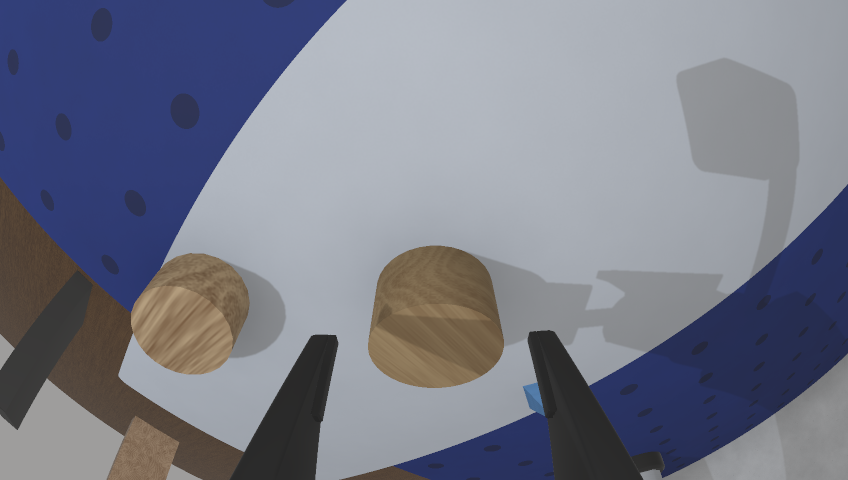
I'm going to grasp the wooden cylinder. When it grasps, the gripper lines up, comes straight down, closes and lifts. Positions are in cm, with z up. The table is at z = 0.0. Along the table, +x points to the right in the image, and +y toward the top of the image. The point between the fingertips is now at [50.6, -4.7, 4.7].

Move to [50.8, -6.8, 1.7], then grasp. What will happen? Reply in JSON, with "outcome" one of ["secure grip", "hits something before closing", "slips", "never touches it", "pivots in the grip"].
{"outcome": "secure grip"}

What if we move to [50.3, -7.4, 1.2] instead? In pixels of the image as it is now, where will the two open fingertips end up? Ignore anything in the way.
[355, 316] and [491, 314]

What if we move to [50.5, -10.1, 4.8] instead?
[356, 423] and [496, 421]
